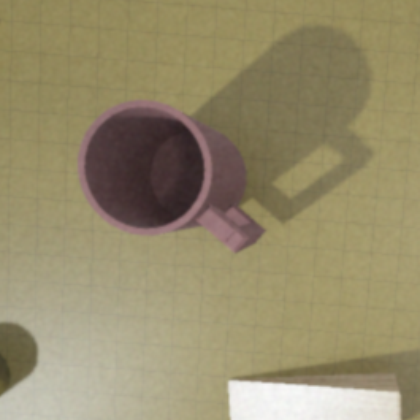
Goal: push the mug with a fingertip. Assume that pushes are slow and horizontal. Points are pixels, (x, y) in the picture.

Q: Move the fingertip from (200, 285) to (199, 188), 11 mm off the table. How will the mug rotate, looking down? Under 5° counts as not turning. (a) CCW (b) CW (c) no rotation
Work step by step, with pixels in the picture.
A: In the picture, it goes mostly up.
The center of mass is at (186, 180). Projected to the push's height, it's at (200, 182).
The push's line passes through the center of mass.
Pushing up, through the center of mass, slides it with almost no turn.
Answer: c
